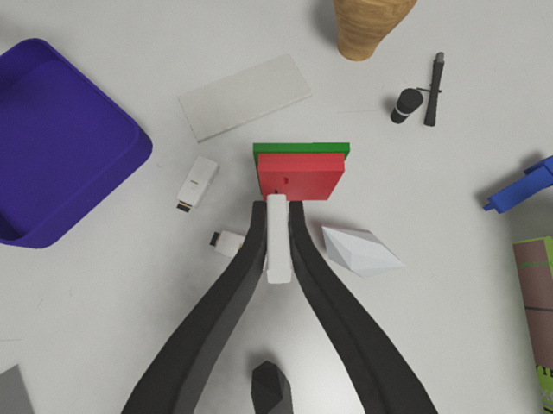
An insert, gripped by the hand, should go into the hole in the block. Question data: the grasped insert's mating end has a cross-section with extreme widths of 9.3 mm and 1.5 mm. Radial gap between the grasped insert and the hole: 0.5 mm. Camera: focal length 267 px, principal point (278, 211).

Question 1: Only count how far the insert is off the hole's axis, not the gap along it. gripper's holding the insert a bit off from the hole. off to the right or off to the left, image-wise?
to the left

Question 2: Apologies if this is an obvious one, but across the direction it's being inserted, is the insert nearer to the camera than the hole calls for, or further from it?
nearer

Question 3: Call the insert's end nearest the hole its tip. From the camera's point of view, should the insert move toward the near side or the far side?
Toward the far side.

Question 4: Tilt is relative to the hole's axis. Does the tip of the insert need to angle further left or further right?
Further right

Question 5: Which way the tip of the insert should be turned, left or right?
It should be turned to the right.

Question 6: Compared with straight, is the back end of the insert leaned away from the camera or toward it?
Toward the camera
